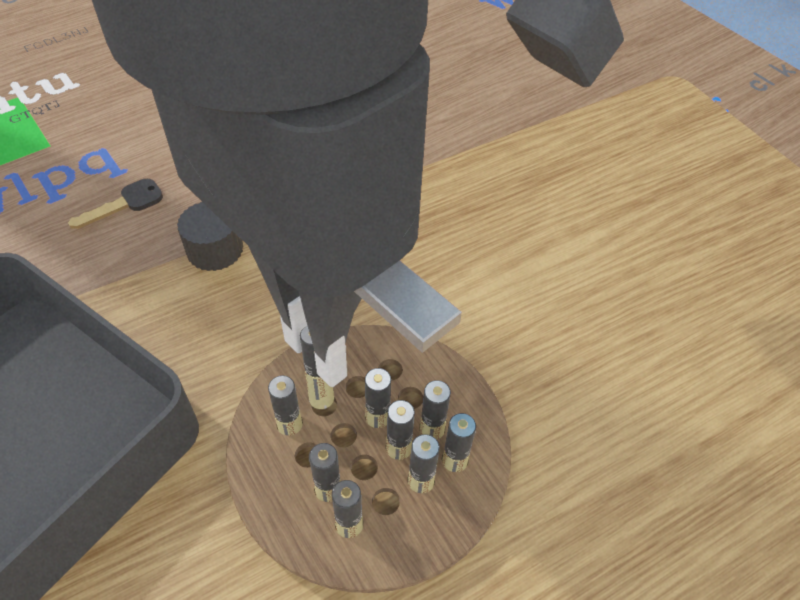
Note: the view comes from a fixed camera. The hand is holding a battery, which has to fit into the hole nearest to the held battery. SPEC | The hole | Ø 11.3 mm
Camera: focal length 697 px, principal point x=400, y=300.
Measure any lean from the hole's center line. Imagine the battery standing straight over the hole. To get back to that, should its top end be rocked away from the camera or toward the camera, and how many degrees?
Toward the camera, 5 degrees.
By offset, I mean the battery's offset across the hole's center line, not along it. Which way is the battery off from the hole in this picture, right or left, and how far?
Left, 0.9 mm
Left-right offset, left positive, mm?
0.9 mm
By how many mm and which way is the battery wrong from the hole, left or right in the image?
0.9 mm left
